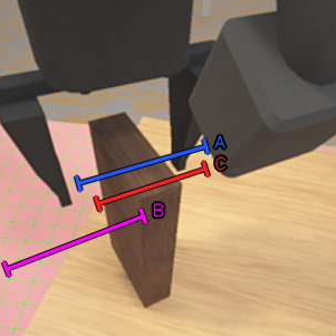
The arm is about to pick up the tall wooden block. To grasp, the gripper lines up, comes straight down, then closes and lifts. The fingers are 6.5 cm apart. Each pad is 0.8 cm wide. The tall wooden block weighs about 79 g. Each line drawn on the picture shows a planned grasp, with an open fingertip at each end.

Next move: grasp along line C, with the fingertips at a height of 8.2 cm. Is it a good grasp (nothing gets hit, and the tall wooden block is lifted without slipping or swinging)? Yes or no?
Yes
